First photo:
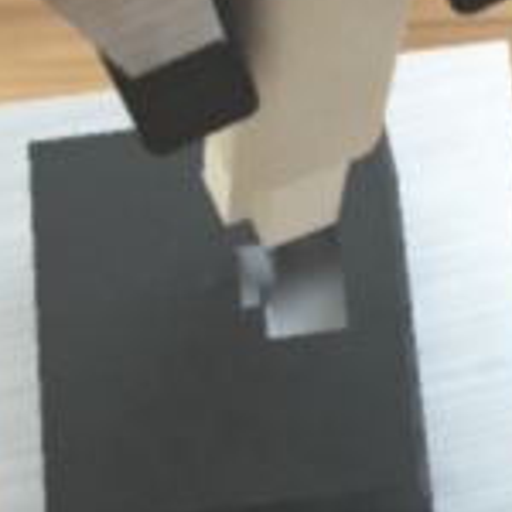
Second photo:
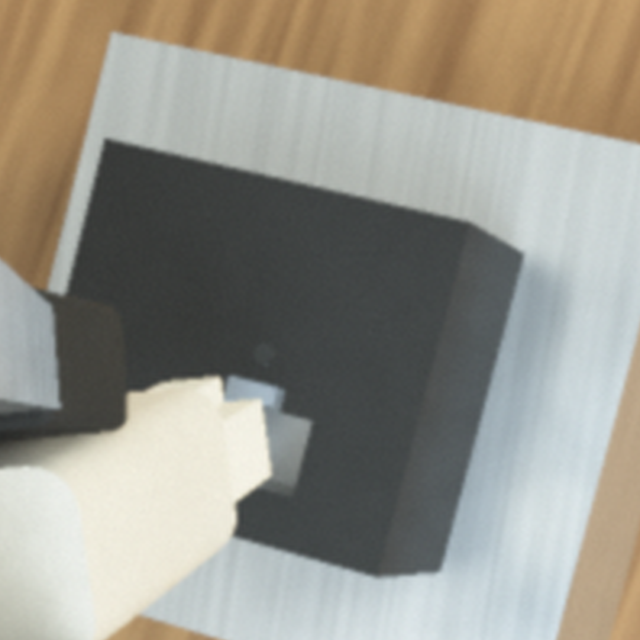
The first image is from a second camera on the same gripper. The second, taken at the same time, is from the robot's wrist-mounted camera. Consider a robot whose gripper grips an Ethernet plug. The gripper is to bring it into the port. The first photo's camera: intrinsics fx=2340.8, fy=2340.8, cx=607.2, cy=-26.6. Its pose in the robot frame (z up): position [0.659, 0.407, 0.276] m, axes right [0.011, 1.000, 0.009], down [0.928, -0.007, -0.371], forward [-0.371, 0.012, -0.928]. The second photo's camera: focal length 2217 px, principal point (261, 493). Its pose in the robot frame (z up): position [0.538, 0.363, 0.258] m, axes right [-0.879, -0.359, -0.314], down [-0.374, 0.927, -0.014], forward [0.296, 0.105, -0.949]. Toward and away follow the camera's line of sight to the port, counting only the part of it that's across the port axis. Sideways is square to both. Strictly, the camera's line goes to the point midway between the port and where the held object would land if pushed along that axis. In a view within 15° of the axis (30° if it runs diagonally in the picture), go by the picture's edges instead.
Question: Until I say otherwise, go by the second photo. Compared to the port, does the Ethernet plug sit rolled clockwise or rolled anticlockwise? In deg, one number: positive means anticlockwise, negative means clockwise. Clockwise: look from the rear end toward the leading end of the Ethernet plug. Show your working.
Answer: Across its leading end, its midline runs from (194, 392) to (208, 492)
Matched to the port, that would run from (211, 393) to (191, 491)
So it's rolled about 19° anticlockwise
Final answer: 19
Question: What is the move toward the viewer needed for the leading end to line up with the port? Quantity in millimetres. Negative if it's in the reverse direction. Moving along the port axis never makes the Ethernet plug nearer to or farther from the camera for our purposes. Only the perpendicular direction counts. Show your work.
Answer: The second photo: leading end at (201, 442), port at (241, 442)
The first photo: leading end at (273, 179), port at (302, 269)
Let g be the gap along the axis, d the offset away from the second photo's camera, and s the offset downward in the second photo
s ≈ 0.4 mm
In the second photo it looks 3.4 mm out along the axis: 0.32 g + 0.95 d = 3.4
In the first photo it looks 8.1 mm out along the axis: 0.28 g - 0.95 d - 0.16 s = 8.1
Solving: g = 19.3 mm, d = -2.9 mm
Final answer: -2.9
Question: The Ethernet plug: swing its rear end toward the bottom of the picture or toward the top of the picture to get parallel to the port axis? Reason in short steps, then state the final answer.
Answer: Leading end at (201, 442)
30 mm back along its center line: (85, 512)
If it were straight, that would be at (61, 427)
The difference has a component of 82.0 px toward the bottom of the picture
At about 13.68 px/mm, that's 82.0 / 13.68 = 6.0 mm
Its rear end leans asin(6.0 / 30) = 12° that way, so its leading end points toward the top of the picture
Final answer: Up
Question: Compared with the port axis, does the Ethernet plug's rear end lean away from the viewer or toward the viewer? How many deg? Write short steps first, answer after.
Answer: Leading end at (201, 442)
30 mm back along its center line: (85, 512)
If it were straight, that would be at (61, 427)
The difference has a component of 29.7 px toward the viewer
At about 12.69 px/mm, that's 29.7 / 12.69 = 2.3 mm
Its rear end leans asin(2.3 / 30) = 4° that way, so its leading end points away from the viewer
Final answer: Toward, 4°
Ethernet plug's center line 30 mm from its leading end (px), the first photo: (295, 18)
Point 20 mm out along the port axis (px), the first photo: (276, 210)
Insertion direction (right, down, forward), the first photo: [-0.01, 0.37, 0.93]
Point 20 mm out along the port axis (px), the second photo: (166, 434)
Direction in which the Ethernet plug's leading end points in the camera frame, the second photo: [0.25, -0.19, 0.95]
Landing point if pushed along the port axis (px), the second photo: (271, 449)
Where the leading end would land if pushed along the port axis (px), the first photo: (298, 238)
